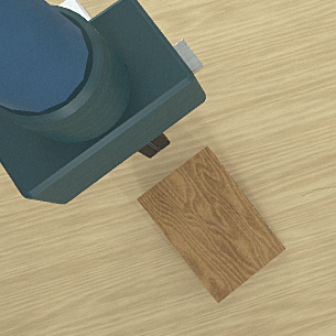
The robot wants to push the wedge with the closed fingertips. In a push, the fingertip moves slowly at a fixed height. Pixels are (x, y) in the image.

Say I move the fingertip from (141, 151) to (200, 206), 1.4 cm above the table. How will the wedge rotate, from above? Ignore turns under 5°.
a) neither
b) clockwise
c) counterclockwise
a
